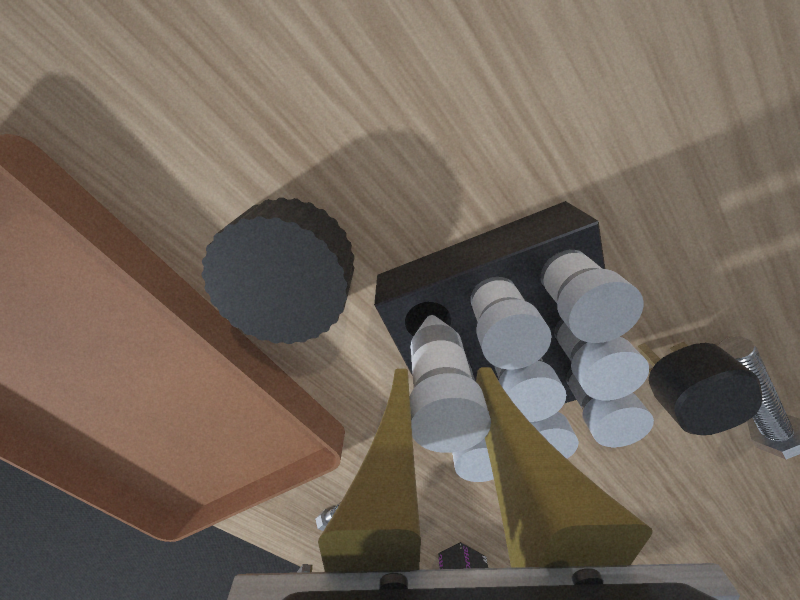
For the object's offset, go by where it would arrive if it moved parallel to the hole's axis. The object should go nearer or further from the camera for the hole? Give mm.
Further, 2.1 mm.
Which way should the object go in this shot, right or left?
It should go left.
